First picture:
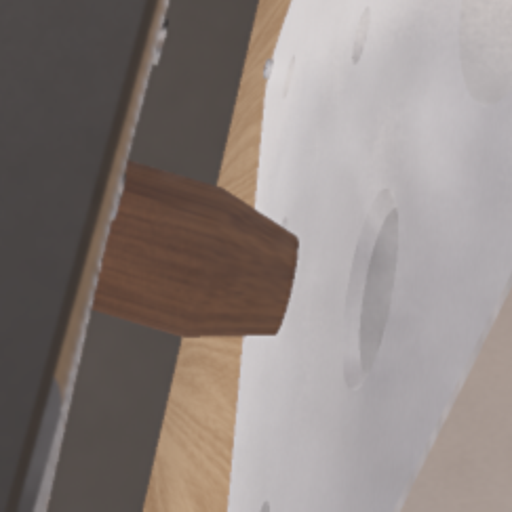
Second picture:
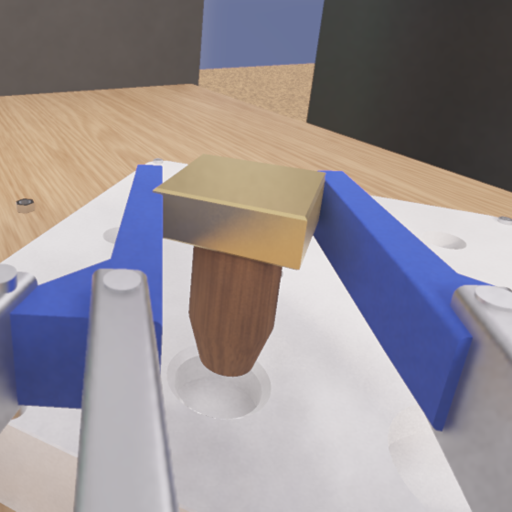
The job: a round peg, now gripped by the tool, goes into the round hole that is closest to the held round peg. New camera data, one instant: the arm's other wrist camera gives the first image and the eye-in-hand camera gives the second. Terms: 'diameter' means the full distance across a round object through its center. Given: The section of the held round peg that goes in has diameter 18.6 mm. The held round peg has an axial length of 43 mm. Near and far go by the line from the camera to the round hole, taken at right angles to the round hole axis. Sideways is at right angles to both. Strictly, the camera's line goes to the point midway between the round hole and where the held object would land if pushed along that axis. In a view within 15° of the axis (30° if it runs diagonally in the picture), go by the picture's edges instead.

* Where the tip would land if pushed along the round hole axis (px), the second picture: x=221, y=399
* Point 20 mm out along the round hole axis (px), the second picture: x=224, y=311
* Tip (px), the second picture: x=226, y=358
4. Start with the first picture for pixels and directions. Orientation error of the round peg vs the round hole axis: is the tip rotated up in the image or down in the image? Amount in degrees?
1.1° down
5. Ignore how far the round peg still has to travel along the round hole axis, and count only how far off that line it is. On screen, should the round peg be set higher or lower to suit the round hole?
higher
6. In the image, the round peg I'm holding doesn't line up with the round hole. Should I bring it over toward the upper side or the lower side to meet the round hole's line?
upper
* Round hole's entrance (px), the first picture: x=368, y=285
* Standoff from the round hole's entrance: 12 mm
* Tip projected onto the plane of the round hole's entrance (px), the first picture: x=377, y=309
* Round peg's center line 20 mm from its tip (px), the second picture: x=234, y=281
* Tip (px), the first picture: x=285, y=285
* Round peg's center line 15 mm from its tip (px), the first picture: x=175, y=252
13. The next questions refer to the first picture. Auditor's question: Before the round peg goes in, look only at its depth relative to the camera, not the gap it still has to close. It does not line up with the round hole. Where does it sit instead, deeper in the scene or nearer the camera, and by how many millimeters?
Nearer the camera, 7 mm
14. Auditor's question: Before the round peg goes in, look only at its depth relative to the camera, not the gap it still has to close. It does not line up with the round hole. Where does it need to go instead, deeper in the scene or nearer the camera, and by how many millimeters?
Deeper in the scene, 7 mm
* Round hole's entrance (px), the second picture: x=218, y=377
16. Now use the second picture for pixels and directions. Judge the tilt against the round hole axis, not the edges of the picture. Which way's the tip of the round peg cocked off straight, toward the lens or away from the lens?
Toward
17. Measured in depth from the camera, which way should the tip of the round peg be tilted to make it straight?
Away from the camera
